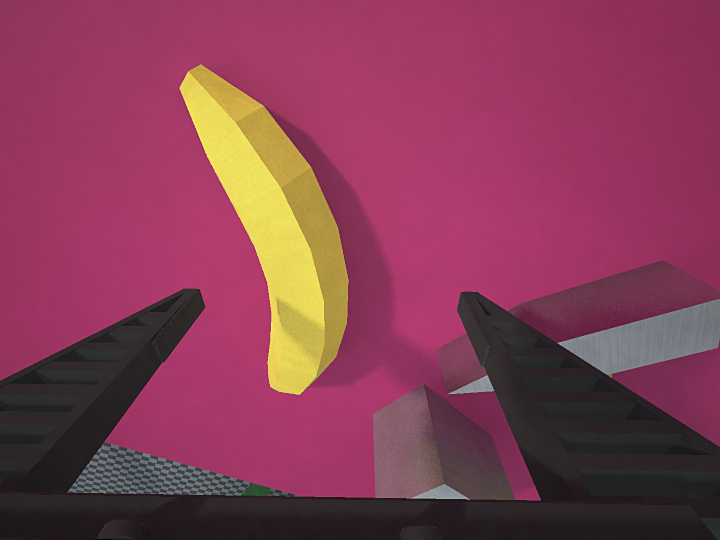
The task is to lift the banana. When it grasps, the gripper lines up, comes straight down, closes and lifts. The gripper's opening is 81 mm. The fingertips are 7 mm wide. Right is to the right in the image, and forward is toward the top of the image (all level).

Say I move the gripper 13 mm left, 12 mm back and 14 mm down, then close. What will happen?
The fingers miss it, and close on air.

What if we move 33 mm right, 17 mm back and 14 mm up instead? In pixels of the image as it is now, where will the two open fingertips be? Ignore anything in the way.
(303, 372) and (571, 376)

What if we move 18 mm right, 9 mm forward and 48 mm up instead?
(161, 426) and (668, 434)

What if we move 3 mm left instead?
(192, 298) and (447, 300)

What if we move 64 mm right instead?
(405, 299) and (664, 302)
